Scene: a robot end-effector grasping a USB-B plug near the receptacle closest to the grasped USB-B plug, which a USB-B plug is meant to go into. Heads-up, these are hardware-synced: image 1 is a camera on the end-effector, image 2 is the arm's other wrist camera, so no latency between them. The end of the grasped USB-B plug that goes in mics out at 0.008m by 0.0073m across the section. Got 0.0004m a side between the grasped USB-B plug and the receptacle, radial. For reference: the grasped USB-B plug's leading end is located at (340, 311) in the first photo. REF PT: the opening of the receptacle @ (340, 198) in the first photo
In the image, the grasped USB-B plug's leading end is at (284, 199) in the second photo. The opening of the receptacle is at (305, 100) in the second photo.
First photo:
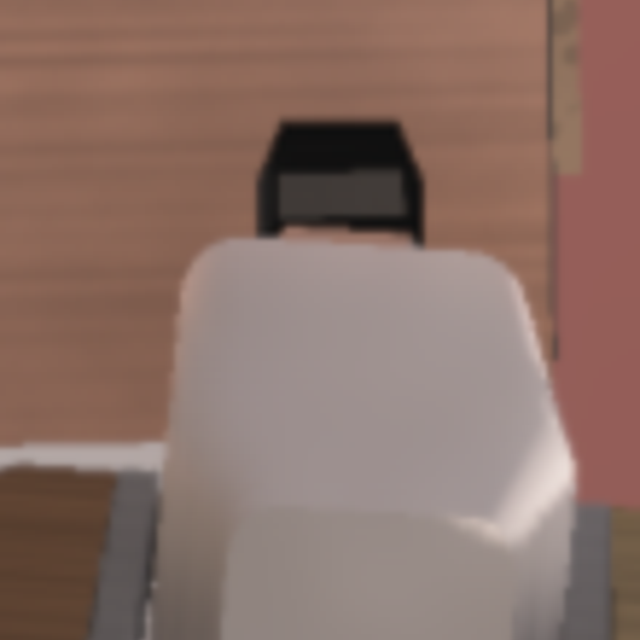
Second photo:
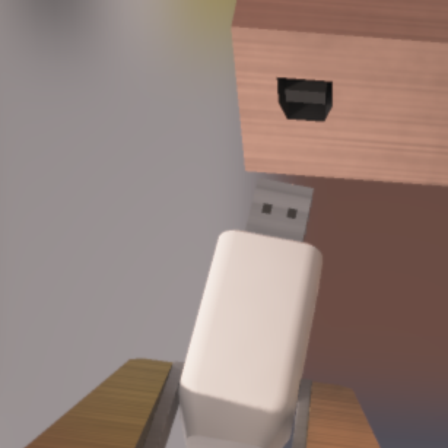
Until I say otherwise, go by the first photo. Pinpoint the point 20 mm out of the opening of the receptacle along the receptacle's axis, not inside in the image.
(321, 296)

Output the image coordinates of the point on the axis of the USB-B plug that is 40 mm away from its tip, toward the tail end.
(364, 601)

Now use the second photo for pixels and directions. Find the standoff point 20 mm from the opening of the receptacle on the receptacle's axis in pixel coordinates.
(292, 191)

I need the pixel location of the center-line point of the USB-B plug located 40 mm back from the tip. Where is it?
(231, 434)

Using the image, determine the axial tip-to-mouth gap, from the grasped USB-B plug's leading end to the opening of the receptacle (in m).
0.0219 m

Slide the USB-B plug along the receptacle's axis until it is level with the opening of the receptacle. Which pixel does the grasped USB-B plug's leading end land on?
(299, 98)

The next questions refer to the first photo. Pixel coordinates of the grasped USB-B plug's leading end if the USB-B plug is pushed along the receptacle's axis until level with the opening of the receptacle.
(358, 202)

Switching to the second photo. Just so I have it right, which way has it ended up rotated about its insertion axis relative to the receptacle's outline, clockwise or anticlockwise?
Clockwise

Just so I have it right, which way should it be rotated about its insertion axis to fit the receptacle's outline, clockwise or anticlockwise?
Anticlockwise

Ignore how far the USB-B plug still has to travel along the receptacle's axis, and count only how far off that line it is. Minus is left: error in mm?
-1.0 mm

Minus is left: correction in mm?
1.0 mm

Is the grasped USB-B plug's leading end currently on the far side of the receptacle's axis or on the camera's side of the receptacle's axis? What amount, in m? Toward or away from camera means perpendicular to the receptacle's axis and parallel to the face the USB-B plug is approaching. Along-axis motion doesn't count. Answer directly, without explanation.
camera's side, 0.0001 m
